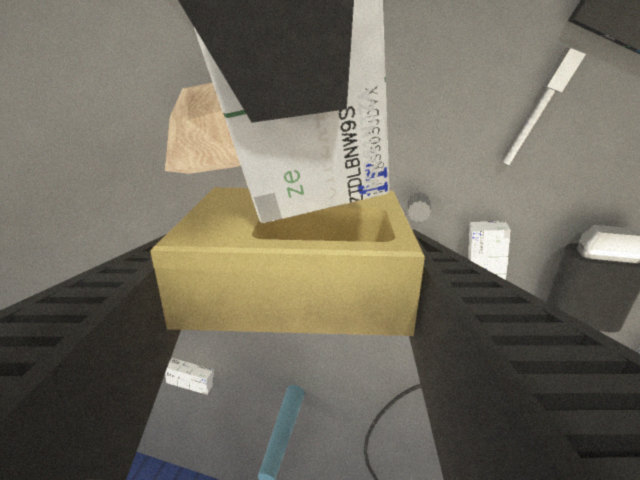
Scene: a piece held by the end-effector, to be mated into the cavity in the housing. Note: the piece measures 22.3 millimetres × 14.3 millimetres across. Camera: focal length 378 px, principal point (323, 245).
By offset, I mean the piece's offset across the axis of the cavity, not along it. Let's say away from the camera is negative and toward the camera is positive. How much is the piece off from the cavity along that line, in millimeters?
+1.8 mm

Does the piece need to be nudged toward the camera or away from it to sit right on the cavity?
Away from it

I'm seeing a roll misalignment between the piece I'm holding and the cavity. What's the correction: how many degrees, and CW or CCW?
11° CW

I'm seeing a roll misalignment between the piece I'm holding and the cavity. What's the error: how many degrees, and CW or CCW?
11° CCW

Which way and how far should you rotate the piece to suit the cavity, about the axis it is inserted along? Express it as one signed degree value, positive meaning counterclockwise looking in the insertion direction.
-11°

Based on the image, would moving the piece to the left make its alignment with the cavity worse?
Yes

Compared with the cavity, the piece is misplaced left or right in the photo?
Left

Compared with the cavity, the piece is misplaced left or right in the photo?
Left

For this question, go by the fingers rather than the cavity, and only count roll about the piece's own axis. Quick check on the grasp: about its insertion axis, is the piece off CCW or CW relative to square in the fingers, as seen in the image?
CCW

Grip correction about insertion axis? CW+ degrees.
+11°

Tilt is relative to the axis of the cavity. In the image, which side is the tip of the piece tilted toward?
Right

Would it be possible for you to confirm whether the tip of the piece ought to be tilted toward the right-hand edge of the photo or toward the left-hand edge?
It ought to be tilted toward the left-hand edge.

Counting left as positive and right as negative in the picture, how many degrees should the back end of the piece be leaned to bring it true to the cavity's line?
-9°

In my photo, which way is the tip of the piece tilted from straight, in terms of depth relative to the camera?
Away from the camera

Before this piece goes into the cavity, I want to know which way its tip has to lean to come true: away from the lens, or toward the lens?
Toward the lens
